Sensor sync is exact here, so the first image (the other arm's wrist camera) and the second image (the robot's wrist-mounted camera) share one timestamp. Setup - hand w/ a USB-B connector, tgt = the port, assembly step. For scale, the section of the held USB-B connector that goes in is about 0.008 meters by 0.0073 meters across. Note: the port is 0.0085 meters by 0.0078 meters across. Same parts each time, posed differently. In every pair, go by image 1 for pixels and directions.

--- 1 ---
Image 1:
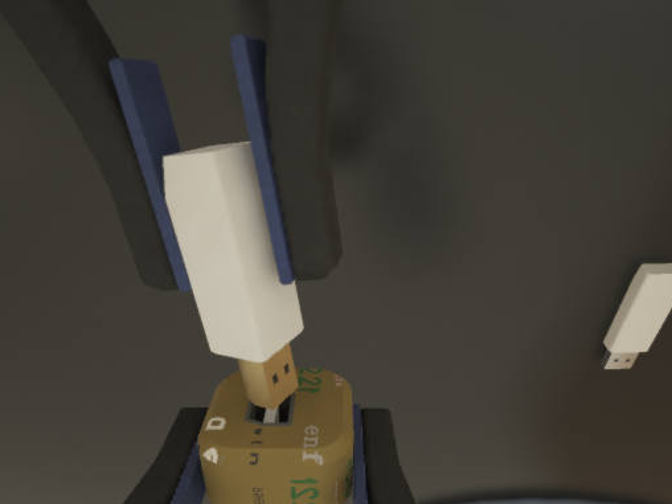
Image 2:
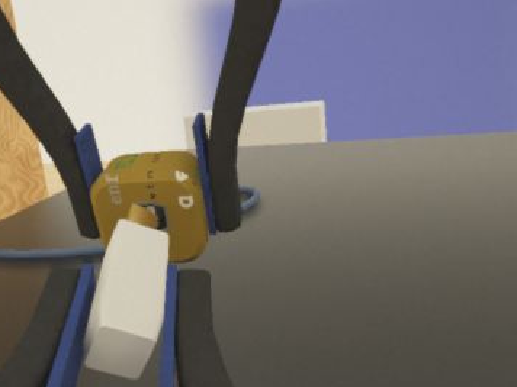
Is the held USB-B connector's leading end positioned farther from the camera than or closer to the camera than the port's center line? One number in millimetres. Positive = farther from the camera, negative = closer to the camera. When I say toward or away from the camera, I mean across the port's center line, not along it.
-3.2

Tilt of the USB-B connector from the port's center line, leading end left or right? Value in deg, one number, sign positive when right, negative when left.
7.6

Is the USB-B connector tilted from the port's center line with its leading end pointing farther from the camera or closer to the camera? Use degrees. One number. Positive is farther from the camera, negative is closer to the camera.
-4.7

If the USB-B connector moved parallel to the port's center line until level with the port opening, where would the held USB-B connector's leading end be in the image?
(273, 418)

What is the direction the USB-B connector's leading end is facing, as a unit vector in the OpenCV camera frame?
[0.14, 0.89, 0.43]

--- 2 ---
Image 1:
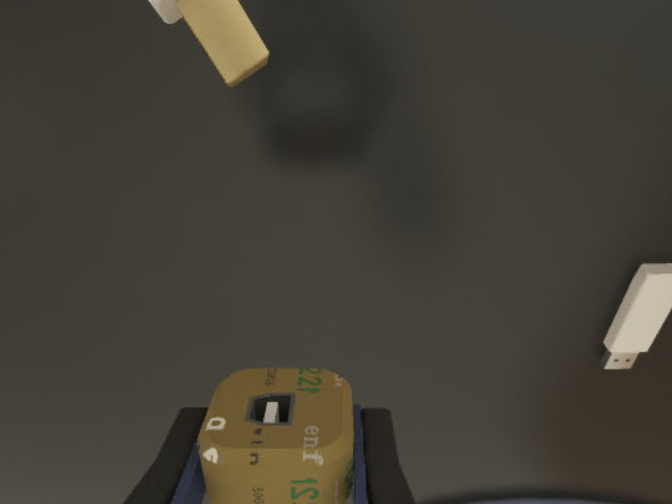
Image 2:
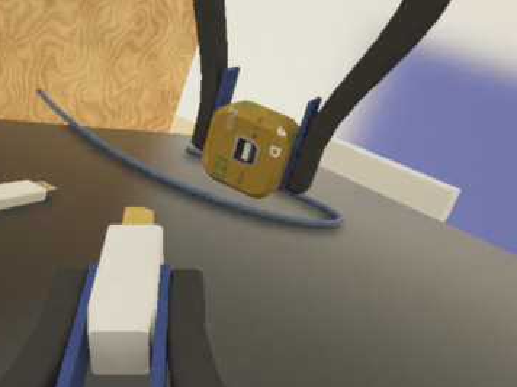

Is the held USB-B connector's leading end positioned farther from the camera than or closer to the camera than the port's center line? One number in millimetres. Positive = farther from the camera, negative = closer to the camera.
4.6

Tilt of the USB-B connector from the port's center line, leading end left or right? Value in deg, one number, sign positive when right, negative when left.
31.3

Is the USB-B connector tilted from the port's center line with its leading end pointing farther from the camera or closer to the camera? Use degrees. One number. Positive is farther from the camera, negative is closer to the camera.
-7.7

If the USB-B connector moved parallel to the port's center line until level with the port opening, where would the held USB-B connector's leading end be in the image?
(274, 394)

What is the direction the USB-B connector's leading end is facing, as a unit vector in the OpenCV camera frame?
[0.53, 0.75, 0.39]

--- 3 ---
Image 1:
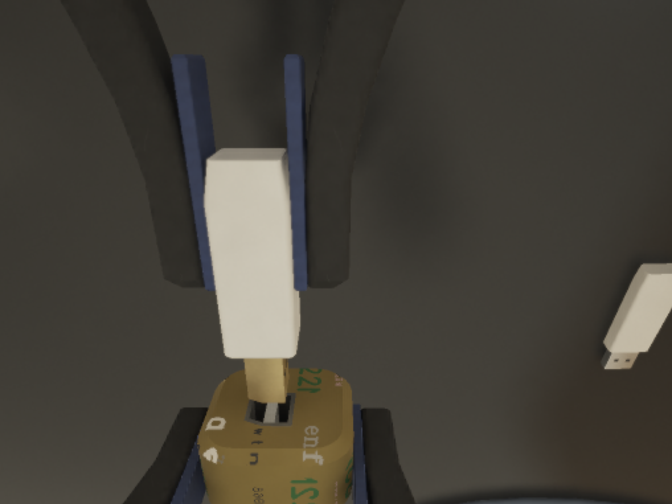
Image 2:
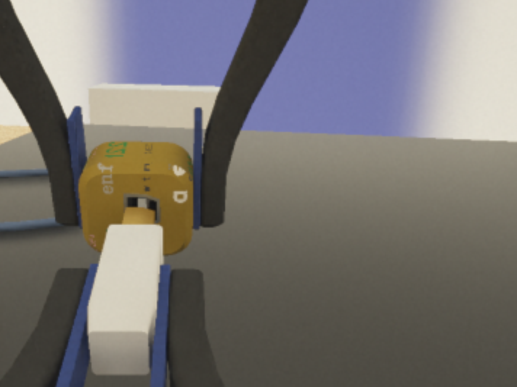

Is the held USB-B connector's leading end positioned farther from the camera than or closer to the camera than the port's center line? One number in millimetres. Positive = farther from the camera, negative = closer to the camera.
0.0

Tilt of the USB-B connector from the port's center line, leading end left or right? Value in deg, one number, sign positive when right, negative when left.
0.0

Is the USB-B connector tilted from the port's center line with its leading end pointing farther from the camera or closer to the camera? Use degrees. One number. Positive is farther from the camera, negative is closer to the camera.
0.0

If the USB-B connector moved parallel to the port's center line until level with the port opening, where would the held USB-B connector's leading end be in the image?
(270, 408)

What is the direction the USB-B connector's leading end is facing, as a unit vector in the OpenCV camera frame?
[0.00, 0.87, 0.49]

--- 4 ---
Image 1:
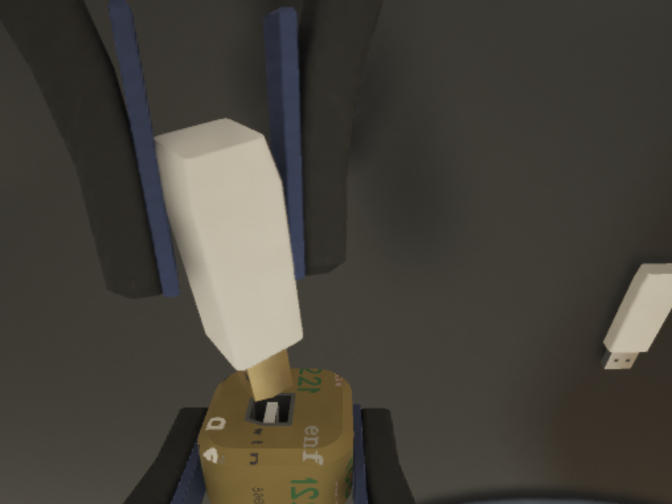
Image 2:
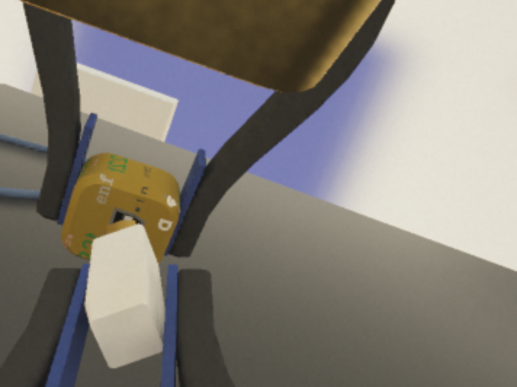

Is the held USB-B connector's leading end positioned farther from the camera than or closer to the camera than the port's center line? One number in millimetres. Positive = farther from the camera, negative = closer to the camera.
-4.2

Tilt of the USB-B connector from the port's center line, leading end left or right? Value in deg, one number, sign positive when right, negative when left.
5.5

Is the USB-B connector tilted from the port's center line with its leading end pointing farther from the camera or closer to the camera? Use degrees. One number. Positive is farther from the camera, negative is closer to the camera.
10.1

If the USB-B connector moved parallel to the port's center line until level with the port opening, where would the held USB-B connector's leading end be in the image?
(268, 423)

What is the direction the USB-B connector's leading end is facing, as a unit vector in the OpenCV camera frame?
[0.06, 0.76, 0.64]

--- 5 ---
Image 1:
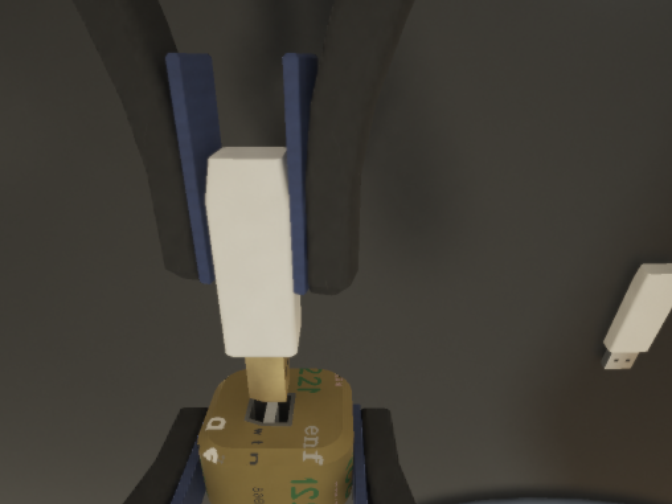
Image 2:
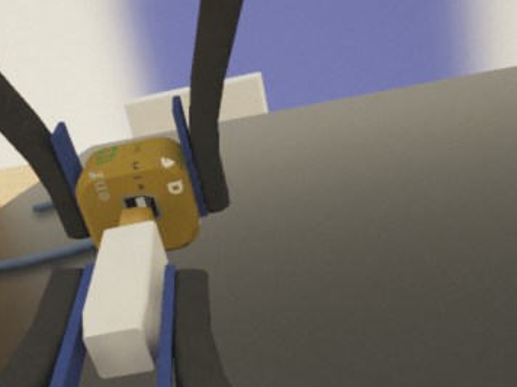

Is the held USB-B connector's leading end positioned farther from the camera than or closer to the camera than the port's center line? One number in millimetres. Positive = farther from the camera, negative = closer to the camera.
0.1

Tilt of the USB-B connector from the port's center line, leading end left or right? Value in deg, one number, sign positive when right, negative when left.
0.0

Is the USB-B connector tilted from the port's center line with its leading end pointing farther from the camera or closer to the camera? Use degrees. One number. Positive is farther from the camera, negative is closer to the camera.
-0.2

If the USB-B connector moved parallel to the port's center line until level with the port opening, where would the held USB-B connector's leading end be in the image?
(271, 408)

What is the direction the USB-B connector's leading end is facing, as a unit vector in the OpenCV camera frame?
[0.00, 0.88, 0.48]

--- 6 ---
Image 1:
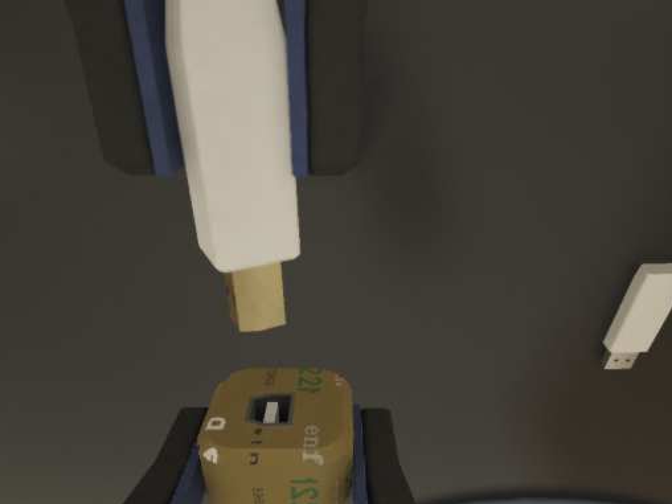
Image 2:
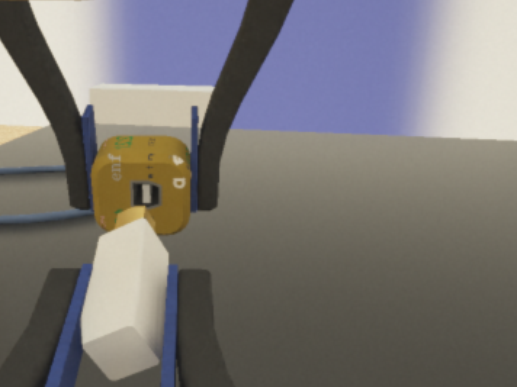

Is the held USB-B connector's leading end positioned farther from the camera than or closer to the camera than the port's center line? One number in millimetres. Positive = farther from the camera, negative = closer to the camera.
-6.6

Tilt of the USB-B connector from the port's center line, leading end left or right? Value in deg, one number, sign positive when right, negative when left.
1.3

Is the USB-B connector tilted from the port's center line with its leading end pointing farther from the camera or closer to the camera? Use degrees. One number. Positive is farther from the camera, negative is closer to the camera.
-0.6

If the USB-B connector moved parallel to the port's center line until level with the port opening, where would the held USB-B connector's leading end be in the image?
(266, 431)

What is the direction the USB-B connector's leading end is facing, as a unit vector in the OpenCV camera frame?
[0.02, 0.88, 0.48]
